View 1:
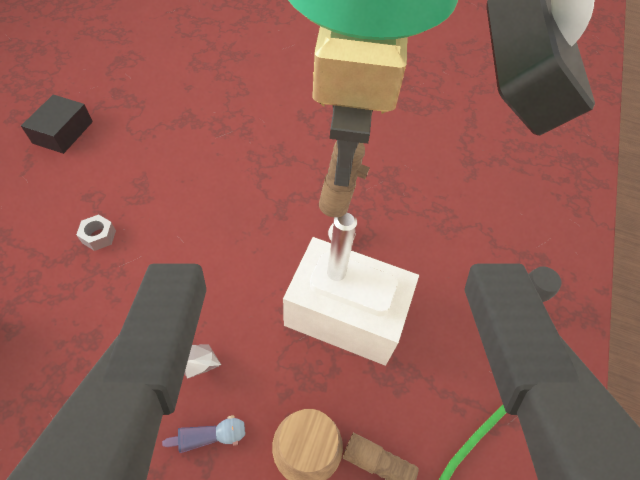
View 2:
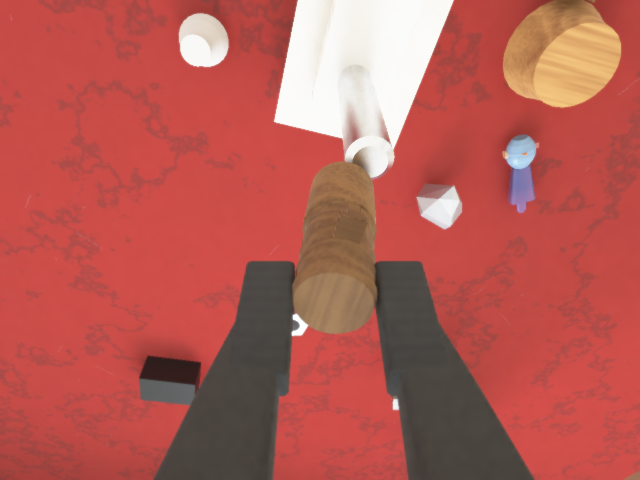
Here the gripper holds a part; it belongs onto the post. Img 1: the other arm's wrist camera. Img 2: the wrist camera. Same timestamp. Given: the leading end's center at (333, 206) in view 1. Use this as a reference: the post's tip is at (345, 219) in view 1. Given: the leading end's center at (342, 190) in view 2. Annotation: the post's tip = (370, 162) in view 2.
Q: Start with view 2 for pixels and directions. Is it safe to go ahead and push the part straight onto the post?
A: No. Swing the part's tail end 4° to the right and 6° further from the camera, pivoting on its leading end. Shift the part 8.9 mm to the right and 7.1 mm nearer to the camera. Then push it straight on.
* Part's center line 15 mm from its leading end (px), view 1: (338, 189)
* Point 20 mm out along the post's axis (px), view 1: (349, 198)
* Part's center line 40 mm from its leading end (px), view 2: (335, 275)
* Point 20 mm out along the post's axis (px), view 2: (377, 202)
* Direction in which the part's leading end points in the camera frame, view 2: [0.08, -0.55, 0.83]
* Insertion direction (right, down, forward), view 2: [0.00, -0.63, 0.78]
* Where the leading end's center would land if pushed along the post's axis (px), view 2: (342, 188)
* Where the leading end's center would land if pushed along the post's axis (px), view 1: (333, 207)
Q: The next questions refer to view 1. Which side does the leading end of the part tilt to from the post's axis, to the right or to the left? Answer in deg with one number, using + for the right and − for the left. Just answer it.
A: -6
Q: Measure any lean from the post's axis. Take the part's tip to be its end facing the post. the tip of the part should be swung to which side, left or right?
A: right
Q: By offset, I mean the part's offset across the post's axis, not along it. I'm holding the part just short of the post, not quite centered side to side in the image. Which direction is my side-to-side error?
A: Leftward.
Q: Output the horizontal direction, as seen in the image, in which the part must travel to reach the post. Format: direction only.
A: right
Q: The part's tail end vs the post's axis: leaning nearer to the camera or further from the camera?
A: Further
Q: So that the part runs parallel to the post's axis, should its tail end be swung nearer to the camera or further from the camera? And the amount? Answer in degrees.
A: Nearer, 5°
